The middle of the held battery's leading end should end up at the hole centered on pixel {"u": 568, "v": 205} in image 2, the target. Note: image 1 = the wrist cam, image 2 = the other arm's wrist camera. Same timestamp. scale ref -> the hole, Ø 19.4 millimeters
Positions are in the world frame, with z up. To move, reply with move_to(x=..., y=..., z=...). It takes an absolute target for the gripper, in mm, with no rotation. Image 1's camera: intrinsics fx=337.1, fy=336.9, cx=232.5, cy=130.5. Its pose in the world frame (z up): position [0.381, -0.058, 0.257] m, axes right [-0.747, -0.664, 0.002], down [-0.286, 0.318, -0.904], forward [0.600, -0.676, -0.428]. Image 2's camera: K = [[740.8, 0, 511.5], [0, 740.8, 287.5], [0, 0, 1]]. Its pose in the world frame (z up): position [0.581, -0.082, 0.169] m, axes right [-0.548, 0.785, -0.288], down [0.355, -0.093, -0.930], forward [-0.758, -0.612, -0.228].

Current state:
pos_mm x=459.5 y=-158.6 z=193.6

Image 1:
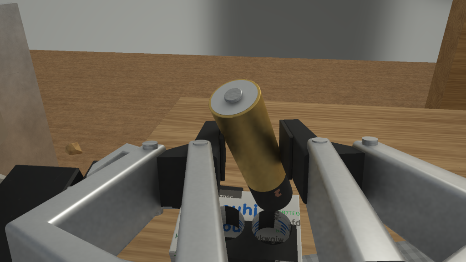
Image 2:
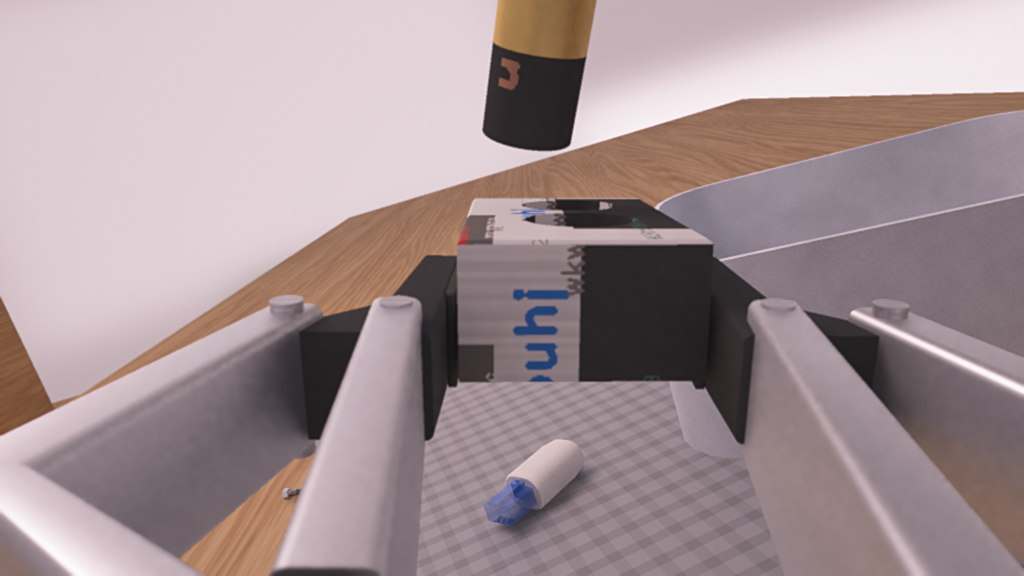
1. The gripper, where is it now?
x=459.5 y=-158.6 z=193.6
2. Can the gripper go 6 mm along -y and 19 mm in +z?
move_to(x=459.5, y=-164.6, z=212.6)
